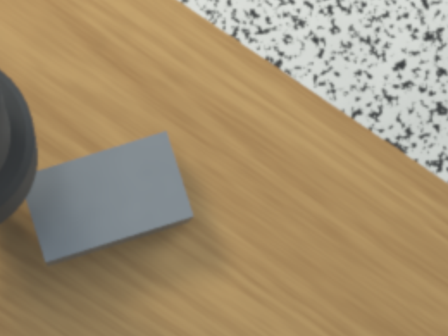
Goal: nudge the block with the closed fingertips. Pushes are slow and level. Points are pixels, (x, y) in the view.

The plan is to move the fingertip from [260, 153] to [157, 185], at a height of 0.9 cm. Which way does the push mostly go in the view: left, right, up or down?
left

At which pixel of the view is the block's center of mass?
[105, 200]

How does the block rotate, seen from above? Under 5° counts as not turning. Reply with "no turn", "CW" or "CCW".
no turn
